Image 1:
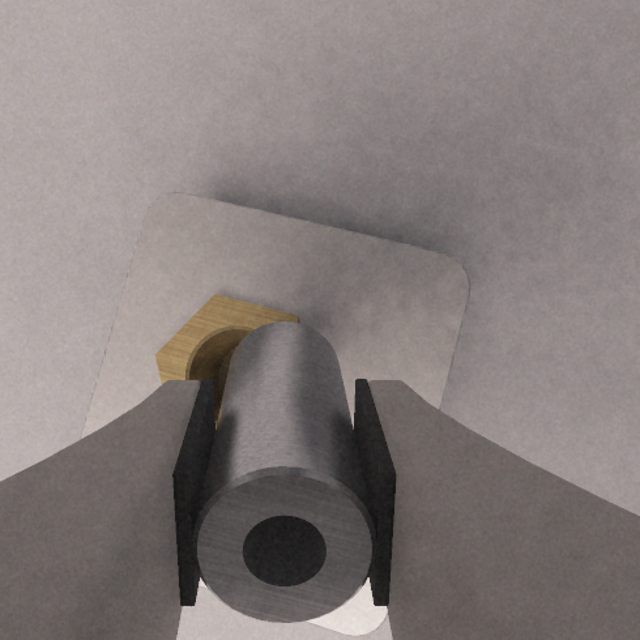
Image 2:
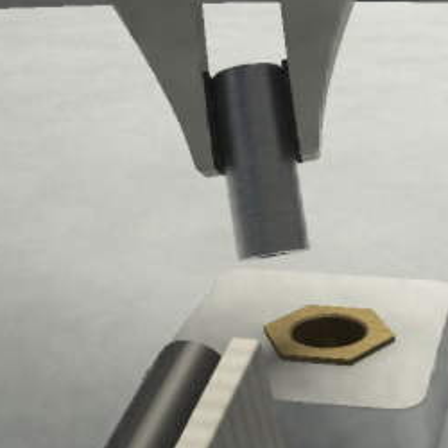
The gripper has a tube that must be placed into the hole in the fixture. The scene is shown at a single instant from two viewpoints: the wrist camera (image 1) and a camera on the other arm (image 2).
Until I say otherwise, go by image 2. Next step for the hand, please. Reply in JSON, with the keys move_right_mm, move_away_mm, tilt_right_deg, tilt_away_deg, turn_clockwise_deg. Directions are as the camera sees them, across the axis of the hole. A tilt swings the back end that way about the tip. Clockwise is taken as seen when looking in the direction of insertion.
{"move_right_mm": 14.0, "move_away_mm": -0.1, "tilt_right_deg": 7, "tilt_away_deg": -24, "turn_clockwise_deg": 0}
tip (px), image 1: (284, 374)
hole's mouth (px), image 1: (235, 377)
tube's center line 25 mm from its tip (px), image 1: (284, 439)
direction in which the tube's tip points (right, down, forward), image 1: [0.00, -0.31, 0.95]
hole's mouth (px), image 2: (328, 330)
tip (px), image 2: (274, 255)
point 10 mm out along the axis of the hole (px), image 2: (327, 297)
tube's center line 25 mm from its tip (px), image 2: (260, 163)
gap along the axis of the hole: 22.9 mm
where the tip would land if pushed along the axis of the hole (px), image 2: (278, 332)
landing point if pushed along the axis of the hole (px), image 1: (299, 377)
